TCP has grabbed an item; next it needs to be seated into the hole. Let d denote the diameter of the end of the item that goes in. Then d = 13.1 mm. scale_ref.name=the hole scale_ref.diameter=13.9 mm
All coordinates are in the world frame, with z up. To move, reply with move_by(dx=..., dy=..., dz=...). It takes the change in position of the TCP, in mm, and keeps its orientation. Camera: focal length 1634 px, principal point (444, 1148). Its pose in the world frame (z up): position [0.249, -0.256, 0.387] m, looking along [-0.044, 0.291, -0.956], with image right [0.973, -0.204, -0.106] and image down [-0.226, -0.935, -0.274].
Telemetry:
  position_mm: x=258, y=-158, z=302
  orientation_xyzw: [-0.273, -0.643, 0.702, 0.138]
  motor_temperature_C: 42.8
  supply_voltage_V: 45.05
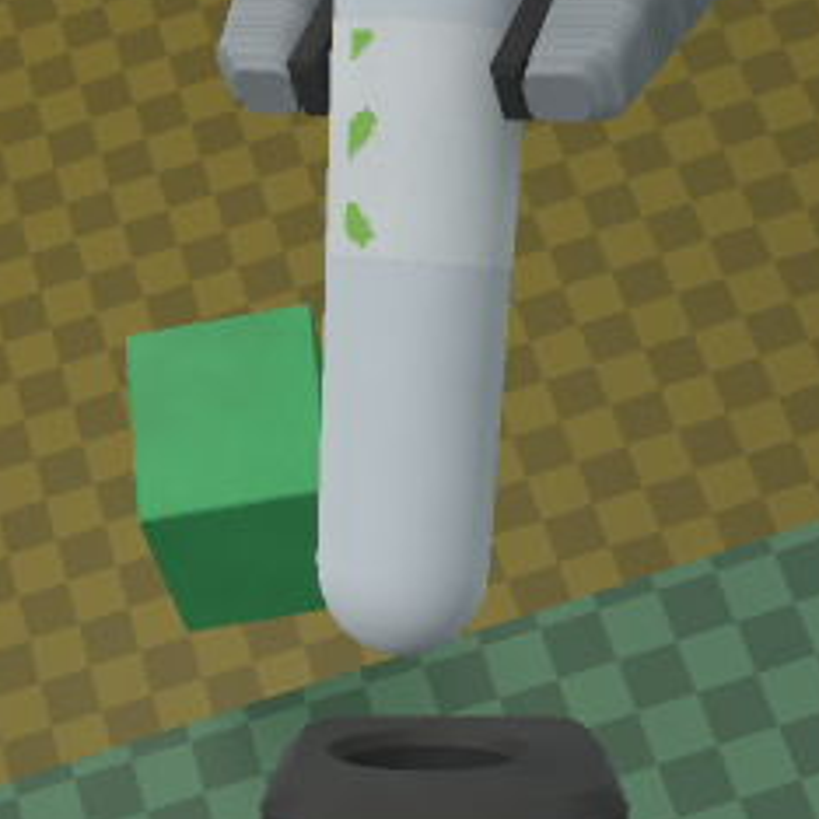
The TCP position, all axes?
x=258, y=-158, z=302
